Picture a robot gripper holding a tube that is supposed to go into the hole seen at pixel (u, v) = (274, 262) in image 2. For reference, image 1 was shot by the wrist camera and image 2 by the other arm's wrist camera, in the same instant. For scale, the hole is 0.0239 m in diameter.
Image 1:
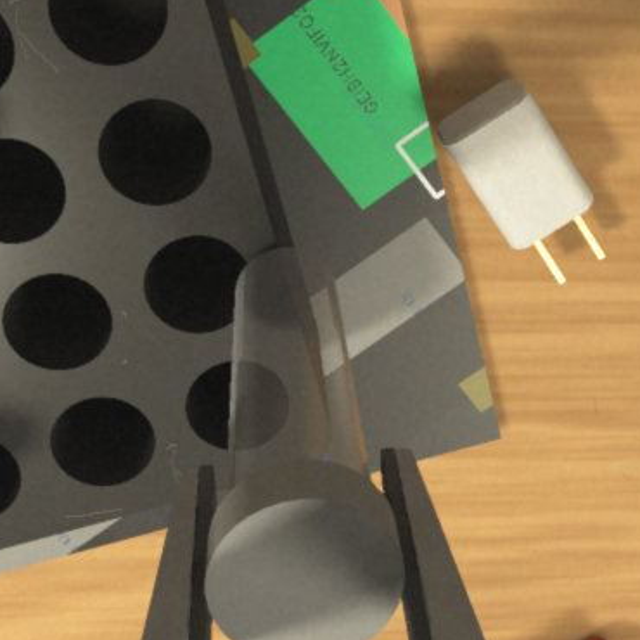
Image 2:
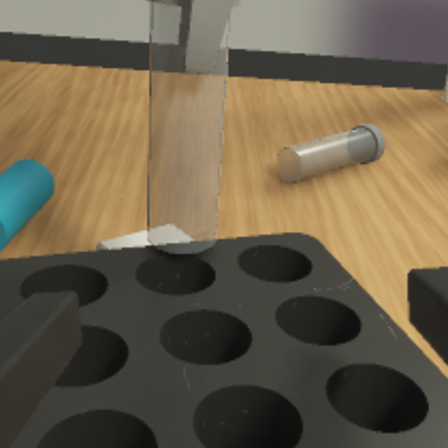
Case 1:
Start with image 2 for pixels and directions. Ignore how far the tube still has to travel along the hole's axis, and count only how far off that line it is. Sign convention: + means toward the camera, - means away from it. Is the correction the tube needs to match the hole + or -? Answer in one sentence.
The correction is +.
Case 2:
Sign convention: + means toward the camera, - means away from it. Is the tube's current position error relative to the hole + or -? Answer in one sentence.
The error is -.
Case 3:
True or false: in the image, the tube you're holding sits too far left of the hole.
True
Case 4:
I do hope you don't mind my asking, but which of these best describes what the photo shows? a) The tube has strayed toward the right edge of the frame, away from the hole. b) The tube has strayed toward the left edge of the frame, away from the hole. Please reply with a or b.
b
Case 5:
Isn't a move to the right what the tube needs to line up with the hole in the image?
Yes
